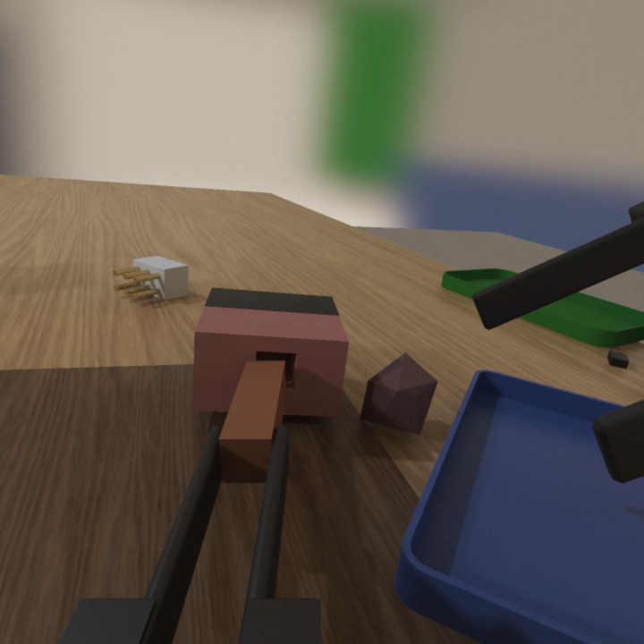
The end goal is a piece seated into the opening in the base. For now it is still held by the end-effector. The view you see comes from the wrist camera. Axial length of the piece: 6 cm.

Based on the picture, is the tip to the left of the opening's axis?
Yes
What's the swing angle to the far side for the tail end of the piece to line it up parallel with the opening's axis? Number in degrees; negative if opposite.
1
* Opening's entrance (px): (275, 370)
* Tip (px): (266, 378)
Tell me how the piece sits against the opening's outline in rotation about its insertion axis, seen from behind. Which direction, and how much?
Counterclockwise, 6 degrees
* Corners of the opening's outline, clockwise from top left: (257, 351), (296, 354), (293, 389), (254, 387)
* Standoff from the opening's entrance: 3.7 mm
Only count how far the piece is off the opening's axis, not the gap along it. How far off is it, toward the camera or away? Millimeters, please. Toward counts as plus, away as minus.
-1.7 mm
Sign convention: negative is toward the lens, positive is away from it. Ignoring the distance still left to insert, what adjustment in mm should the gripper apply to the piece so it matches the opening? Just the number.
-1.7
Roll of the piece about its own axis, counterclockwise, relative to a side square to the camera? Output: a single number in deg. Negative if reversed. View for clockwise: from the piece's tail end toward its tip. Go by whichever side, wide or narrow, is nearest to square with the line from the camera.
14
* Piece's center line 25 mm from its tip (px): (259, 406)
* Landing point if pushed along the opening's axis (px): (266, 374)
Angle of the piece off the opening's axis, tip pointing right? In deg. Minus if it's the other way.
6
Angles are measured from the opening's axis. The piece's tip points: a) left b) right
b
